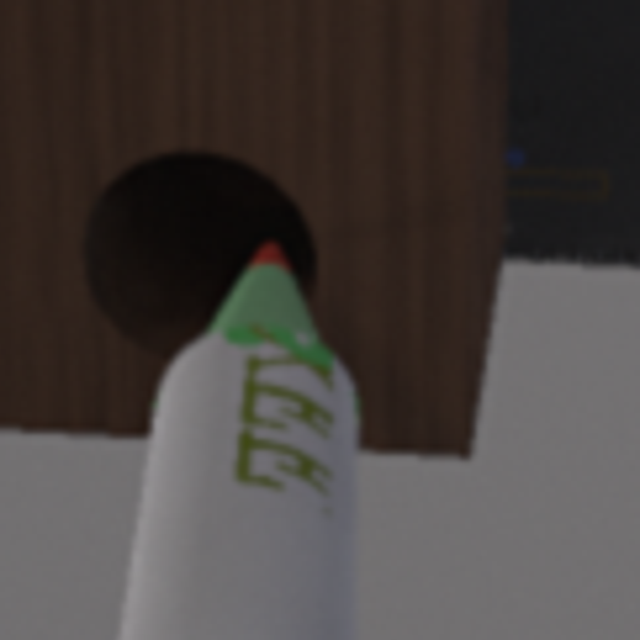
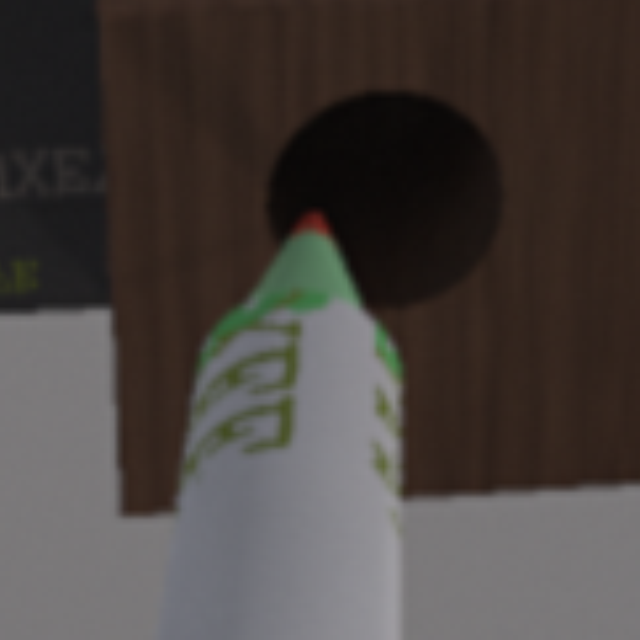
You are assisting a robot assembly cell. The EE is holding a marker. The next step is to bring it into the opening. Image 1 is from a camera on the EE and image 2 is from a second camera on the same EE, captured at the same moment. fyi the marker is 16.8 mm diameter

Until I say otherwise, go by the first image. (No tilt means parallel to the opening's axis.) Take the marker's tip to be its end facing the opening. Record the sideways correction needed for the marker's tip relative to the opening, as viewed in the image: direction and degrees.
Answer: Right, 6°
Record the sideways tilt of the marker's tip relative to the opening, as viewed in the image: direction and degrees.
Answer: Left, 6°
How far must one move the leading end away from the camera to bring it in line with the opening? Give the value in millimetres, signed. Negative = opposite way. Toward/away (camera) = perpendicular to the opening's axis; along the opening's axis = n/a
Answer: 4
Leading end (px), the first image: (270, 251)
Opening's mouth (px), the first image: (199, 260)
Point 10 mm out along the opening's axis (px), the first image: (179, 308)
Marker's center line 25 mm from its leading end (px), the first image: (260, 379)
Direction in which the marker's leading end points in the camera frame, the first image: [0.00, -0.32, 0.95]
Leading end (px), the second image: (312, 220)
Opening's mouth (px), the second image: (385, 201)
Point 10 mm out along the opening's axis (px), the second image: (397, 248)
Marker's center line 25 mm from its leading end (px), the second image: (302, 347)
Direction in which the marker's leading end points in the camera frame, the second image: [0.00, -0.32, 0.95]
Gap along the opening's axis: 0 mm
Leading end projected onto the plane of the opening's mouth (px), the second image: (312, 219)
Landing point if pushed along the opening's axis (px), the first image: (271, 250)
